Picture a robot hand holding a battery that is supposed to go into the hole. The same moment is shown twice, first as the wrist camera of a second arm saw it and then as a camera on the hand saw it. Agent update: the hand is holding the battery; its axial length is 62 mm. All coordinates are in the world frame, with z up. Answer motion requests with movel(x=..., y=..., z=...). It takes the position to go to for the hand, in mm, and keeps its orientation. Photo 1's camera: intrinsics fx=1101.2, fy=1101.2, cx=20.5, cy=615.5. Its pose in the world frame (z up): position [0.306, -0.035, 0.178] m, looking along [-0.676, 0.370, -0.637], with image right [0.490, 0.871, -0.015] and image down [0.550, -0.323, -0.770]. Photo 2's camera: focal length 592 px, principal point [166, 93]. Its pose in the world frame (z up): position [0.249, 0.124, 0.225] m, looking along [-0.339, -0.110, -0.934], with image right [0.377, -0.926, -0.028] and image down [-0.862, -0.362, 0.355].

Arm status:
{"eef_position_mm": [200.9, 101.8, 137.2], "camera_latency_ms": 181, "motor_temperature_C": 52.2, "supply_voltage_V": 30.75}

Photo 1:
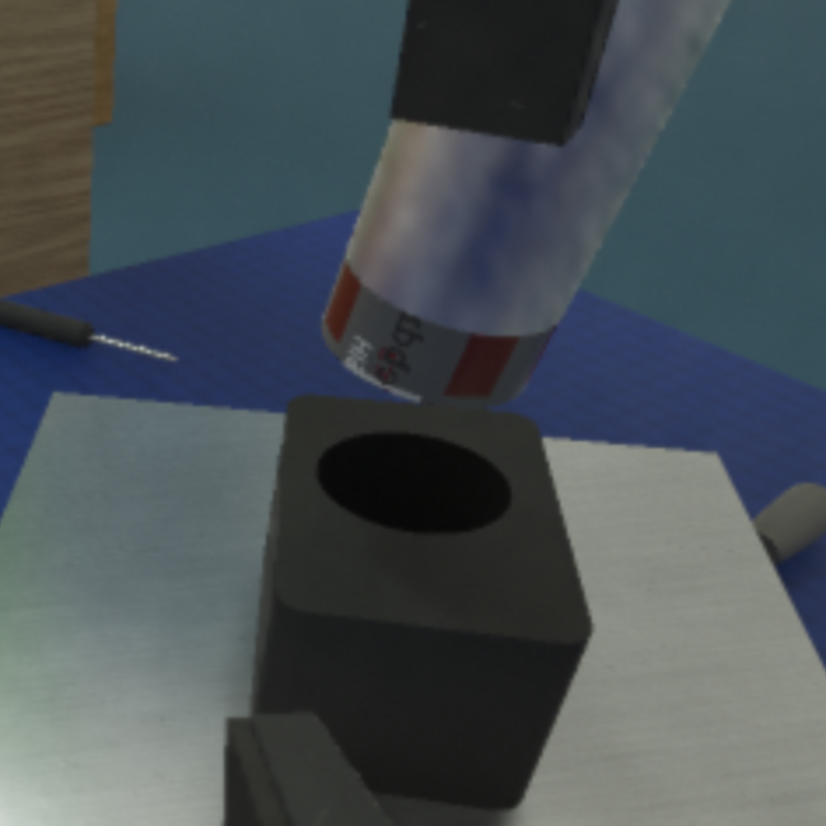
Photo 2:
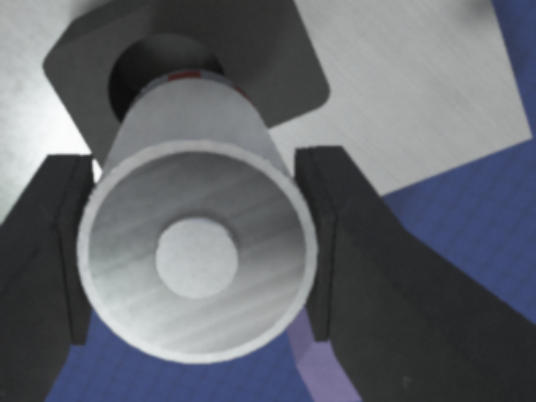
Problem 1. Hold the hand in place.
movel(x=200.9, y=101.8, z=137.2)
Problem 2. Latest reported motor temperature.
52.2 C
